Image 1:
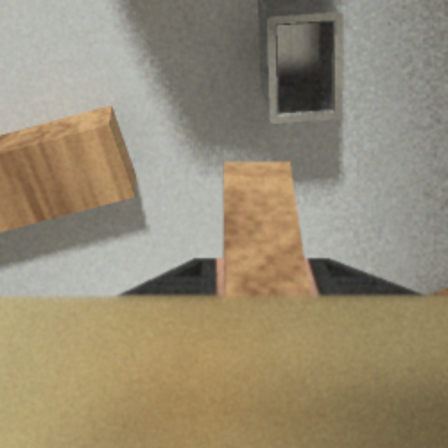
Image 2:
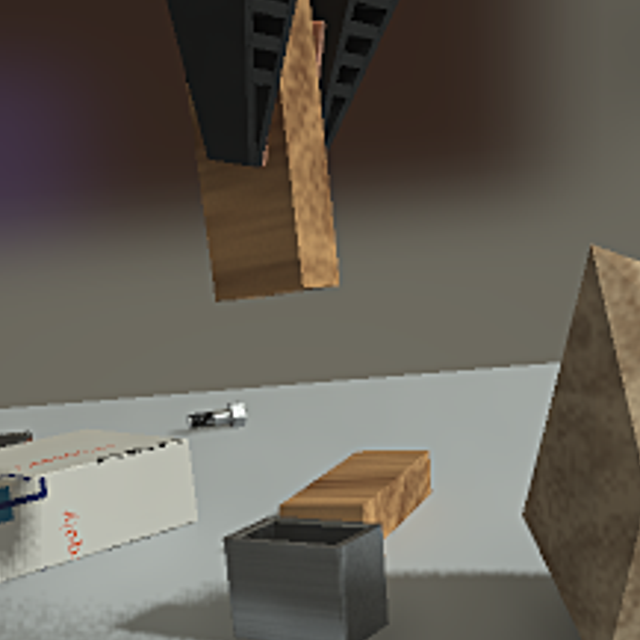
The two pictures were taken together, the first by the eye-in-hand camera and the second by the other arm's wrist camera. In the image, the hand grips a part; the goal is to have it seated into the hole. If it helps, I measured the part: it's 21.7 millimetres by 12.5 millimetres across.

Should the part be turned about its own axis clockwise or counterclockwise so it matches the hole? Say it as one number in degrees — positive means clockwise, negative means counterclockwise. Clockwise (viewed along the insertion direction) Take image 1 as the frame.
-3

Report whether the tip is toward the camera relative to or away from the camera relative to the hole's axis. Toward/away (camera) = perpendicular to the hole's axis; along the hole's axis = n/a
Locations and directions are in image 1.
away

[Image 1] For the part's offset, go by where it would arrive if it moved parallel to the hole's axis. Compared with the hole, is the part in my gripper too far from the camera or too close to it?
It's too far from the camera.

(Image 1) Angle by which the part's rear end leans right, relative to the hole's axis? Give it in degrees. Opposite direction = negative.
-5

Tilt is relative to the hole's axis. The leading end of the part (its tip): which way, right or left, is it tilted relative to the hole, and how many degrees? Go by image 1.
Right, 5°

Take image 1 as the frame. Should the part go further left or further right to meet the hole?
right

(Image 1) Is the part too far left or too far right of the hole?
left

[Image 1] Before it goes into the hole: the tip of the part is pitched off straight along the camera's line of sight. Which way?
Toward the lens

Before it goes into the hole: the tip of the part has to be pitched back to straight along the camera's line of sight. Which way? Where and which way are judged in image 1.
Away from the lens

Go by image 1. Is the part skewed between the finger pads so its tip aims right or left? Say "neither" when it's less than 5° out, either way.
neither
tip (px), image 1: [255, 209]
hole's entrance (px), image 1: [305, 69]
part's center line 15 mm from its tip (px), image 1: [258, 257]
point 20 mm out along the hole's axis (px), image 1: [320, 101]
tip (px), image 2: [277, 293]
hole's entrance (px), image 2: [302, 531]
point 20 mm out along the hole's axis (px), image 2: [292, 428]
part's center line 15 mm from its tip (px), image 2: [267, 213]
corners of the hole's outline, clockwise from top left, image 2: [236, 536], [273, 519], [368, 525], [334, 544]
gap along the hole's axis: 43.4 mm
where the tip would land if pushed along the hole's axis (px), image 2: [297, 506]
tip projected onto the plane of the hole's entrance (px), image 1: [237, 120]

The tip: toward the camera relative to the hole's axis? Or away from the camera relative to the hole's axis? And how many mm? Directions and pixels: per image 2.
away, 20.5 mm

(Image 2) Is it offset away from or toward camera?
Away
